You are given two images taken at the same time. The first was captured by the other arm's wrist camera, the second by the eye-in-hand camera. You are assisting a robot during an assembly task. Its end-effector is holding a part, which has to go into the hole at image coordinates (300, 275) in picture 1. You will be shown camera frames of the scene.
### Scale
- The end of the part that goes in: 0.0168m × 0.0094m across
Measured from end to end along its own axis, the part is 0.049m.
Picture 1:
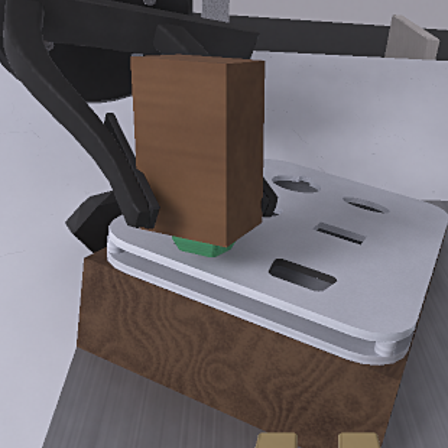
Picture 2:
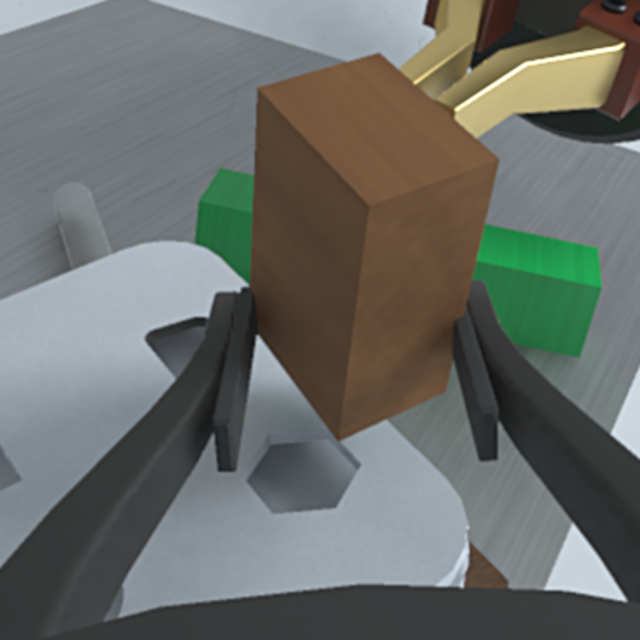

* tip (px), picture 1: (203, 248)
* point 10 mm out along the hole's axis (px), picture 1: (307, 242)
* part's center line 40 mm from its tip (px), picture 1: (200, 96)
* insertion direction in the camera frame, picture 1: [-0.20, 0.94, 0.27]
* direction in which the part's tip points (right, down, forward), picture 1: [-0.04, 0.96, 0.27]
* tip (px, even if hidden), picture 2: (341, 385)
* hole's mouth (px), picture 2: (197, 351)
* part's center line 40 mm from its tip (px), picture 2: (367, 180)
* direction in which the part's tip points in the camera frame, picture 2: [-0.07, 0.73, 0.68]
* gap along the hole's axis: 4 mm
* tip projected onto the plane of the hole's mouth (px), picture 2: (342, 404)
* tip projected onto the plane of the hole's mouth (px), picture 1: (201, 263)
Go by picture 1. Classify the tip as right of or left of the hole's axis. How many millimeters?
left, 27 mm
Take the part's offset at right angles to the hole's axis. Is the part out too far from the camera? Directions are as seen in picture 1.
No
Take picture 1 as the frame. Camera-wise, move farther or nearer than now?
Farther
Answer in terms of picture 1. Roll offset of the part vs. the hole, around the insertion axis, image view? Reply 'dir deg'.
cw 2
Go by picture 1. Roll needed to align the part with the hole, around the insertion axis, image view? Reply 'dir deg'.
ccw 2
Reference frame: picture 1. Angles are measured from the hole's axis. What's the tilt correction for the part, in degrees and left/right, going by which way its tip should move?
9° left
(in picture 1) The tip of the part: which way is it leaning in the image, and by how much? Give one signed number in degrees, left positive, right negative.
-9°
